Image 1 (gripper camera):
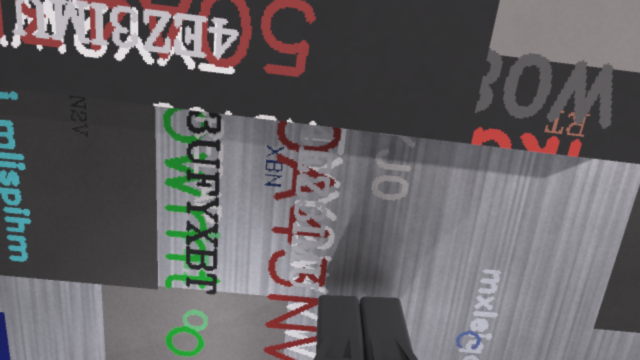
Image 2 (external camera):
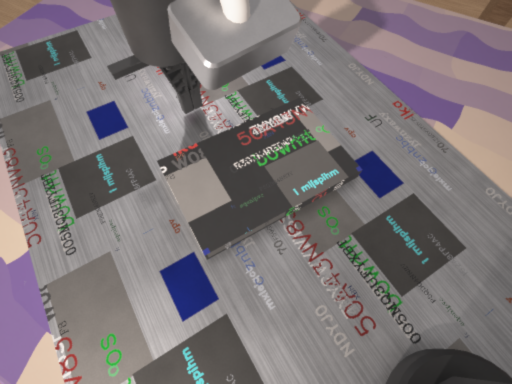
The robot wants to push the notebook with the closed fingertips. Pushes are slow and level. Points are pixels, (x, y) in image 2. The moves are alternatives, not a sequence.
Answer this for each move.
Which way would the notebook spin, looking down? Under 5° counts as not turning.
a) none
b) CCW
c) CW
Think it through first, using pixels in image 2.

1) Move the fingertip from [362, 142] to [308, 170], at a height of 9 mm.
Center of mass: [258, 169]
Looking along the push, its line passes 24 mm left of the center of mass.
Pushing on the left turns it clockwise.
Answer: c

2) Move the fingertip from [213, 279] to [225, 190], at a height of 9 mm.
Center of mass: [258, 169]
Looking along the push, its line passes 27 mm left of the center of mass.
Pushing on the left turns it clockwise.
Answer: c

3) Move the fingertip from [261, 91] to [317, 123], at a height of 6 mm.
Center of mass: [258, 169]
Looking along the push, its line passes 76 mm left of the center of mass.
Pushing on the left turns it clockwise.
Answer: c
